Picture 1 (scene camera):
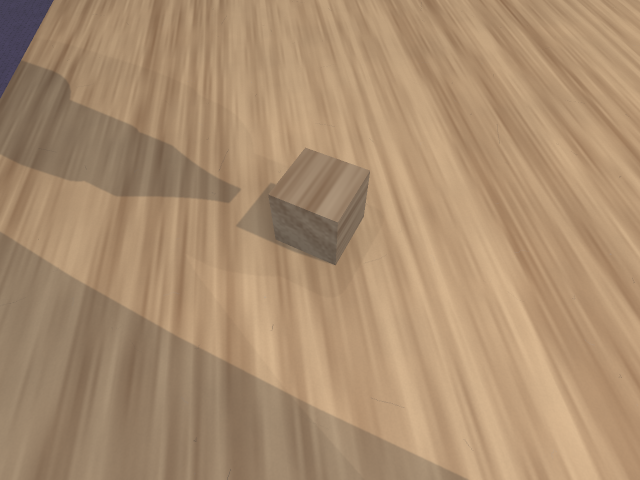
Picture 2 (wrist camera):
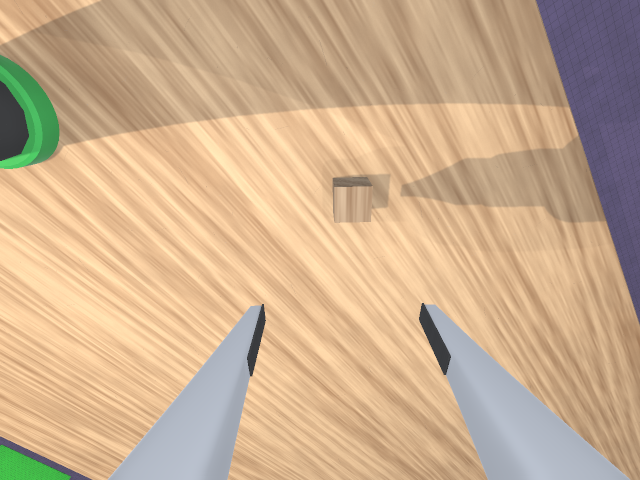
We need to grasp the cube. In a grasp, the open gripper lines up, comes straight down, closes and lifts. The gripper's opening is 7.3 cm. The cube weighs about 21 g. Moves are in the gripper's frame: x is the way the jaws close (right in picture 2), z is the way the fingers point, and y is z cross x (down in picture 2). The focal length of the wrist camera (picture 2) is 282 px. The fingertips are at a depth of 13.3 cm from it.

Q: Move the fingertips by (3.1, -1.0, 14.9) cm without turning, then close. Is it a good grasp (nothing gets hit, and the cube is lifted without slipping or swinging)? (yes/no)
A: yes

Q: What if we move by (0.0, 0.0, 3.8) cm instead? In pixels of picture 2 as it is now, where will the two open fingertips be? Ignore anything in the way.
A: (276, 268) and (399, 267)

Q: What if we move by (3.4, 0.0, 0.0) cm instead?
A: (337, 311) and (492, 310)

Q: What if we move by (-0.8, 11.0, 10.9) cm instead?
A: (286, 325) and (360, 324)

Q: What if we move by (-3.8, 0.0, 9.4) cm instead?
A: (236, 230) and (331, 229)
